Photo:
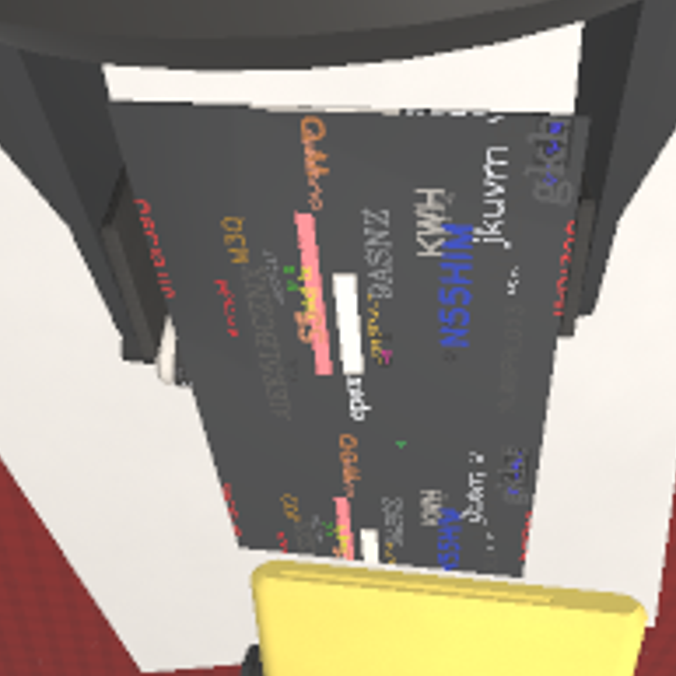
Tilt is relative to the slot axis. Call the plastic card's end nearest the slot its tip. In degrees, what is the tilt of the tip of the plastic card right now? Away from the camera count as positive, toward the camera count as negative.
+13°
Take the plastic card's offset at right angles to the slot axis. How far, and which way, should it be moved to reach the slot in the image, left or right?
7 mm right
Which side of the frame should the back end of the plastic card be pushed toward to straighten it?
Right
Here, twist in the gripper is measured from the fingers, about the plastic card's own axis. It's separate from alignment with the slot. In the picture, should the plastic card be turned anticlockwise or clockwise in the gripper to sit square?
anticlockwise
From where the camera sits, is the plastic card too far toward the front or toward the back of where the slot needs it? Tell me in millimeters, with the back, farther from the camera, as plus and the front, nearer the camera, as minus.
-4 mm
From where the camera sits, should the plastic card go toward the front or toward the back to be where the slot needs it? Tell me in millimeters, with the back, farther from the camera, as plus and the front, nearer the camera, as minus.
+4 mm
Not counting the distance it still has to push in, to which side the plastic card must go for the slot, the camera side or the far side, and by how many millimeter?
To the far side, 4 mm.
